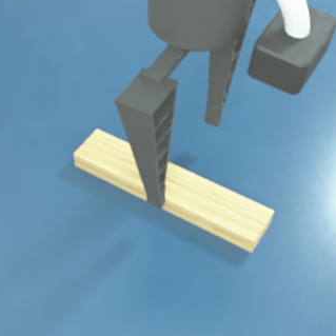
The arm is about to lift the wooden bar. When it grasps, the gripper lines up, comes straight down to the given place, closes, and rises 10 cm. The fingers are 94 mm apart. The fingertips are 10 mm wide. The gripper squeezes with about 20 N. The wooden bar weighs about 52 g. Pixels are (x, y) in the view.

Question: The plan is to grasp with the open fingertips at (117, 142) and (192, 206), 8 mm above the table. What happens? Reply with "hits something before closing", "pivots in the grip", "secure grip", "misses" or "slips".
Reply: hits something before closing
